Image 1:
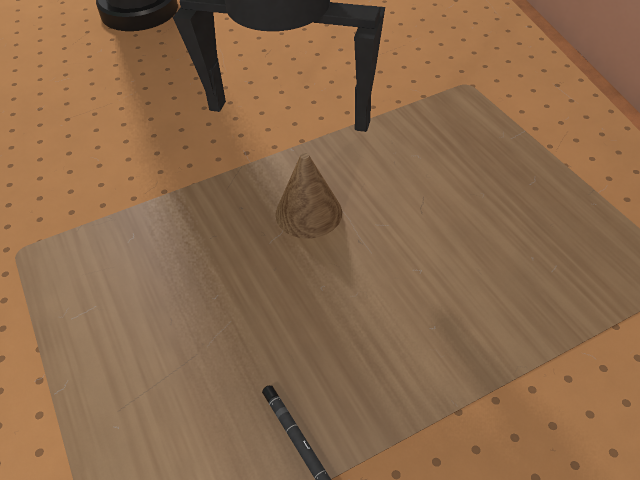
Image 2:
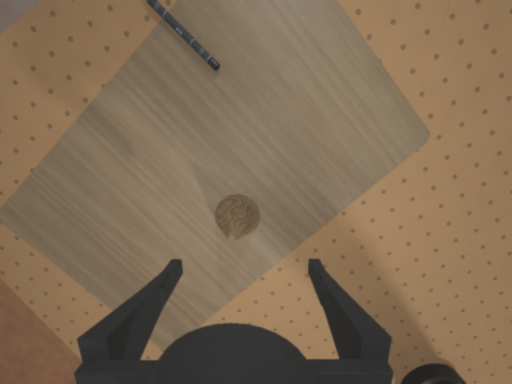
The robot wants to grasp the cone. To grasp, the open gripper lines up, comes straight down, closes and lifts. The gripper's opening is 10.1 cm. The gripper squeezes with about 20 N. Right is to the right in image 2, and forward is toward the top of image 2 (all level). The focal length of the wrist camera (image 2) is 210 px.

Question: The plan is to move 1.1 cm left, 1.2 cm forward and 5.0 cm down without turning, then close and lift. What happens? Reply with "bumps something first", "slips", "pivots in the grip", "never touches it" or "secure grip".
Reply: secure grip
